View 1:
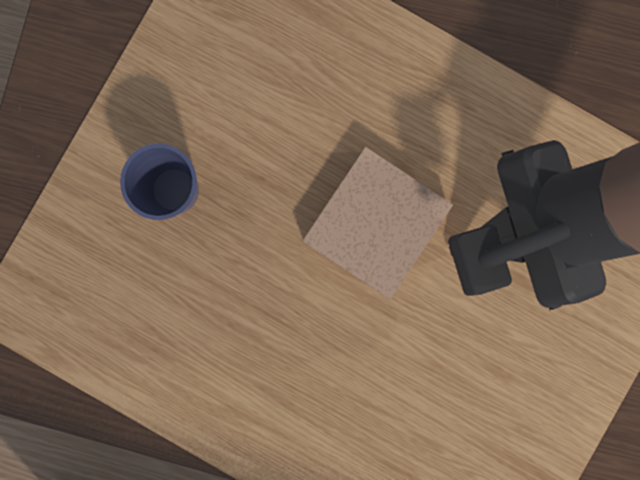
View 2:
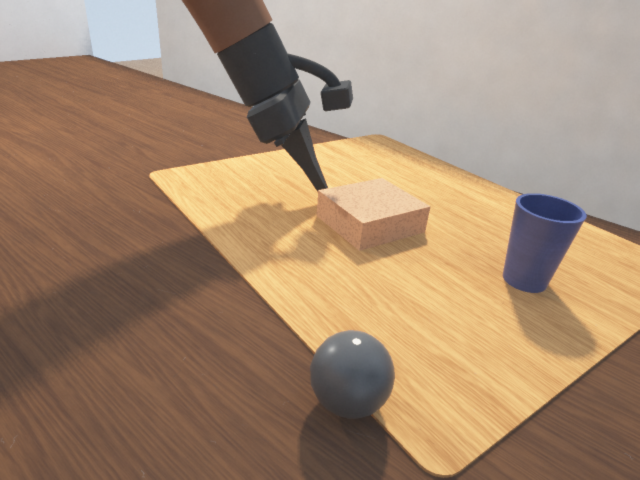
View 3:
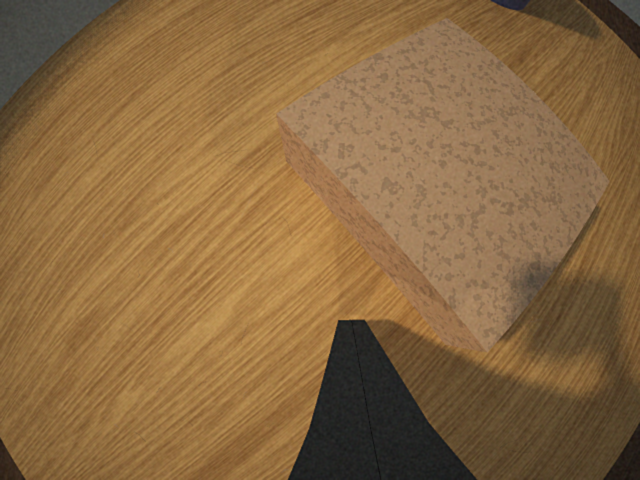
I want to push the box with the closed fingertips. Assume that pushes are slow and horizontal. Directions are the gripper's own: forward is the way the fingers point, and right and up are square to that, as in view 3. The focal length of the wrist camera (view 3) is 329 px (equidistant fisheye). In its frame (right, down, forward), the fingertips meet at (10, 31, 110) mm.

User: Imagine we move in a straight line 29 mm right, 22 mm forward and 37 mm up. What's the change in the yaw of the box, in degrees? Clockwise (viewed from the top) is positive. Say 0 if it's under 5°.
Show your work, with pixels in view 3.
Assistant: The push goes from (350, 331) to (423, 211).
In view 3, it goes mostly up.
The center of mass is at (457, 165). Projected to the push's height, it's at (450, 173).
The push's line passes through the center of mass.
Pushing up, through the center of mass, slides it with almost no turn.
Answer: 0

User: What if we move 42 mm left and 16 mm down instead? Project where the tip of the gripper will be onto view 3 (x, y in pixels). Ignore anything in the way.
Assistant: (237, 365)
